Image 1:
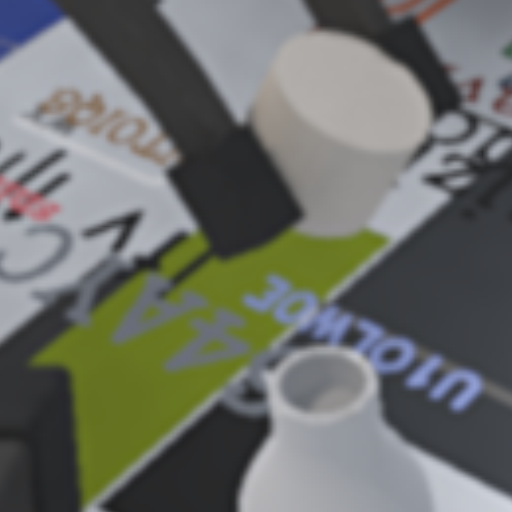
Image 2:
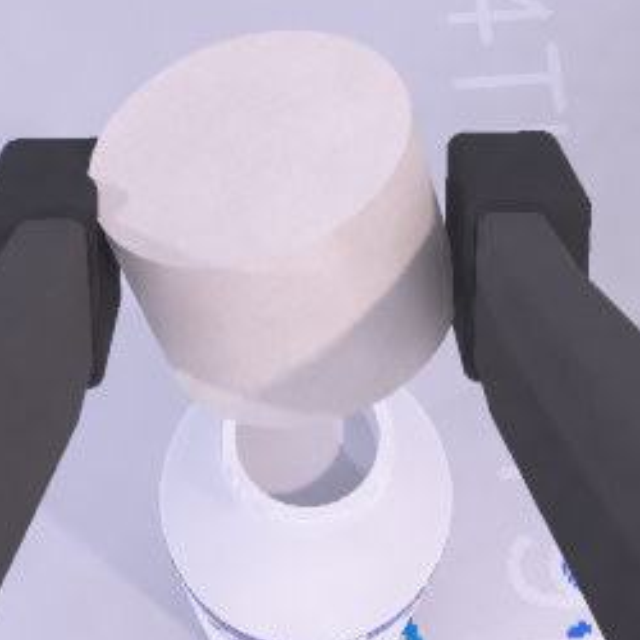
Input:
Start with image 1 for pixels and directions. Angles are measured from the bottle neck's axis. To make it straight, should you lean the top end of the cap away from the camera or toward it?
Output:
away
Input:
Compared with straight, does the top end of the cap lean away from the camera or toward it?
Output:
toward
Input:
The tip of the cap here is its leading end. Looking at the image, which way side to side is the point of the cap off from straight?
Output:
Left
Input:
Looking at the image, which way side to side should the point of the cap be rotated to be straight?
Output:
Right
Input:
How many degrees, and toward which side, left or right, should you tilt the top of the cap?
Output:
27 degrees, left
